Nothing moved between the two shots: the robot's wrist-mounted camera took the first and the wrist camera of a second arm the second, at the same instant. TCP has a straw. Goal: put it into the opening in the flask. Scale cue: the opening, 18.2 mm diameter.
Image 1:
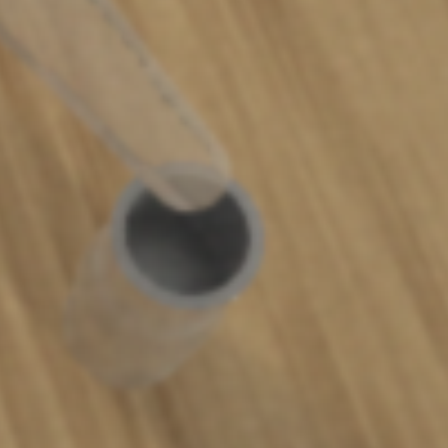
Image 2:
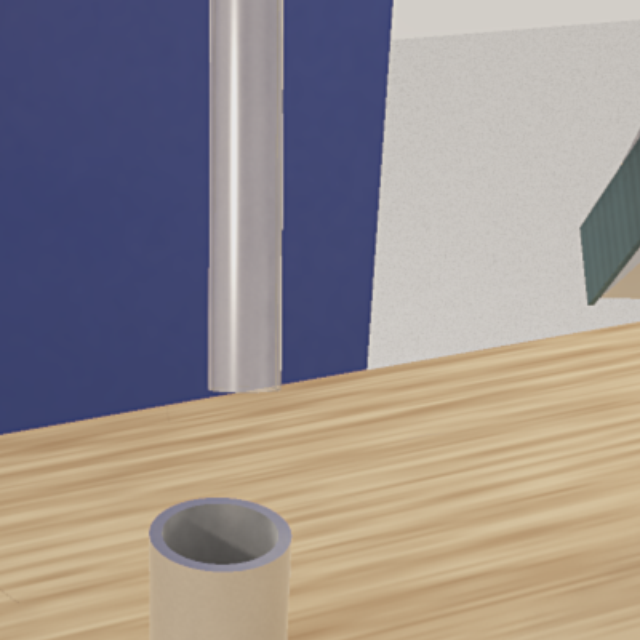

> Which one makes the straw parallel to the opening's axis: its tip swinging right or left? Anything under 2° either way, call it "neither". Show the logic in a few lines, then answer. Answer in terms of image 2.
Tip at (244, 389)
50 mm back along its center line: (246, 51)
If it were straight, that would be at (254, 51)
The difference has a component of 7.2 px left
At about 7.13 px/mm, that's 7.2 / 7.13 = 1.0 mm
Its top leans asin(1.0 / 50) = 1° that way, so its tip points right
=> neither
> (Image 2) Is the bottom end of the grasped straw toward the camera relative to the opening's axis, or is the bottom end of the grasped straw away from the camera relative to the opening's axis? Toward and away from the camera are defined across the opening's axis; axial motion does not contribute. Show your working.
Image 2: tip at (244, 389), opening at (220, 532)
Image 1: tip at (189, 171), opening at (186, 234)
Let g be the gap along the axis, d the offset away from image 2's camera, and s the offset to the right in image 2
s ≈ 3.3 mm
In image 2 it looks 21.5 mm out along the axis: 0.85 g + 0.52 d = 21.5
In image 1 it looks -4.2 mm across the axis (right is positive): -0.89 d - 0.45 s = -4.2
Solving: g = 23.4 mm, d = 3.1 mm
=> away
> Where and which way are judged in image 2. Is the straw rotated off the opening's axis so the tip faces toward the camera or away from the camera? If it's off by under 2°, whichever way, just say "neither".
toward
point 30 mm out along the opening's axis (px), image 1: (218, 186)
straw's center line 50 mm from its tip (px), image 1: (80, 47)
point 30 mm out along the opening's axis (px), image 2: (223, 356)
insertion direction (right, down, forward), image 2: [0.01, 0.91, 0.42]
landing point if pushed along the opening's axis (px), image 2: (241, 523)
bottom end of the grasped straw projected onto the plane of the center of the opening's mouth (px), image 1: (168, 209)
